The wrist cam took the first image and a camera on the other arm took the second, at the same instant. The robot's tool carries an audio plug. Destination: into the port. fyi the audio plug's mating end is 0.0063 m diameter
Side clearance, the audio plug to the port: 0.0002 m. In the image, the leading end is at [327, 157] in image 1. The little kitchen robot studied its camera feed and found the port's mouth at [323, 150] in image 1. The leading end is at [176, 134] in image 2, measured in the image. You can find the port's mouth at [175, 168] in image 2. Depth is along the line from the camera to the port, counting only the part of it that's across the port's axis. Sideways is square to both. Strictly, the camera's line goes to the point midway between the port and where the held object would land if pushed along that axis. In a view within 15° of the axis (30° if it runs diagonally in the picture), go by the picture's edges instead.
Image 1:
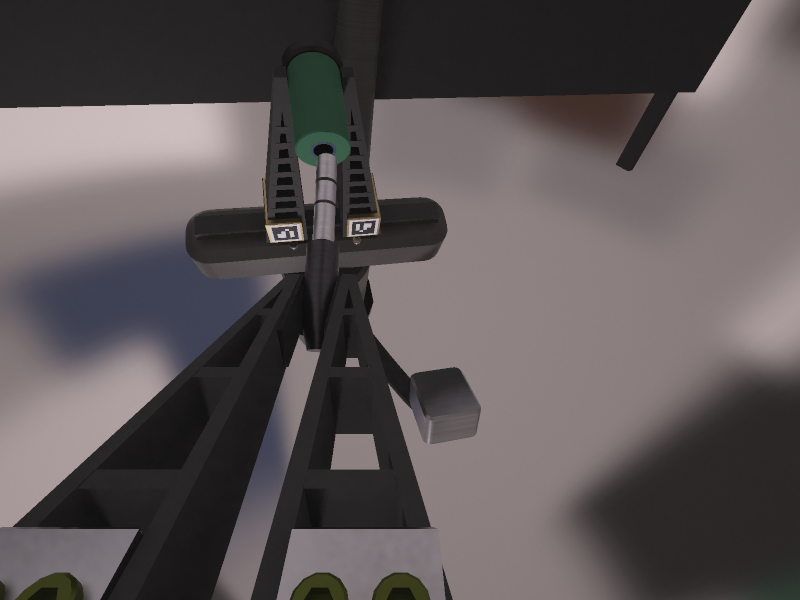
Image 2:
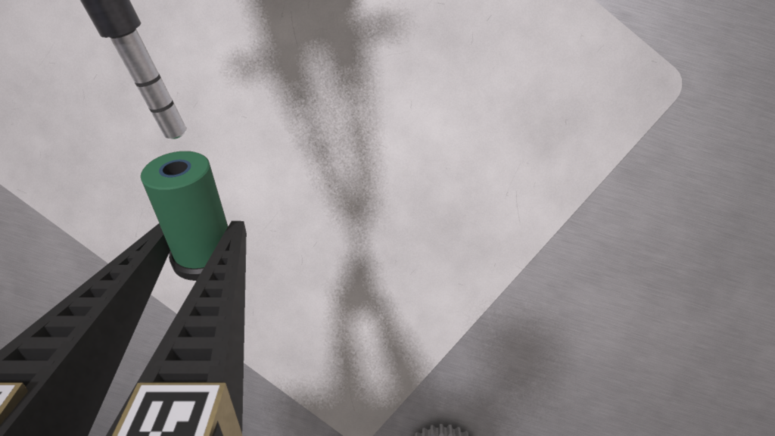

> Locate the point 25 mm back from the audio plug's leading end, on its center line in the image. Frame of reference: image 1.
[323, 230]
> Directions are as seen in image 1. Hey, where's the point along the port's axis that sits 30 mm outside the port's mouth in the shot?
[333, 232]
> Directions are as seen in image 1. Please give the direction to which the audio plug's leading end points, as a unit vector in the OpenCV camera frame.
[0.00, -0.97, 0.24]
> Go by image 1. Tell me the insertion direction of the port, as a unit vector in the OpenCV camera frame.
[-0.15, -0.96, 0.25]
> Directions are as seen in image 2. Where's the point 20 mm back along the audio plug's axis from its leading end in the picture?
[141, 68]
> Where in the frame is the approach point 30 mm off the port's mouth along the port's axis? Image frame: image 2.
[138, 65]
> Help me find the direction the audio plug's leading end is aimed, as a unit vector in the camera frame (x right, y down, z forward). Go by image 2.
[0.15, 0.72, 0.67]
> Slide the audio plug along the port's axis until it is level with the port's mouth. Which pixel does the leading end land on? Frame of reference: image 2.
[184, 156]
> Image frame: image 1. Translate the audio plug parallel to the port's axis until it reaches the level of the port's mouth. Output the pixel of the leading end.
[324, 137]
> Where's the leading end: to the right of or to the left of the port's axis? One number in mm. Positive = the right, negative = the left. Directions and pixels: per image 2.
3.3
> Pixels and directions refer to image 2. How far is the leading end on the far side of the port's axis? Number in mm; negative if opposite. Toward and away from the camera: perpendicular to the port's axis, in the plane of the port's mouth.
5.1
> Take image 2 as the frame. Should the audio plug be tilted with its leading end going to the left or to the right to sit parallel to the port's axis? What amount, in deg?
9 degrees left
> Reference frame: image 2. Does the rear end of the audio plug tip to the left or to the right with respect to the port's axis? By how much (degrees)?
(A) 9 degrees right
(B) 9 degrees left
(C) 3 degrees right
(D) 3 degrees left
B
